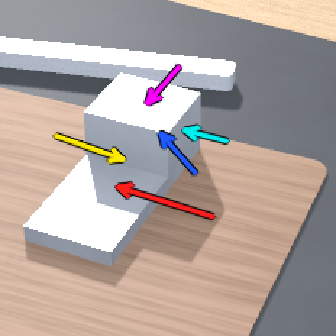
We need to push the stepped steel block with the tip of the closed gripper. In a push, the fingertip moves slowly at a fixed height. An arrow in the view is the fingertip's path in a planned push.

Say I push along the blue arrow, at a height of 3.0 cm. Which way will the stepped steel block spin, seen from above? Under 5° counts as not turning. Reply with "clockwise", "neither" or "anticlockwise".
anticlockwise
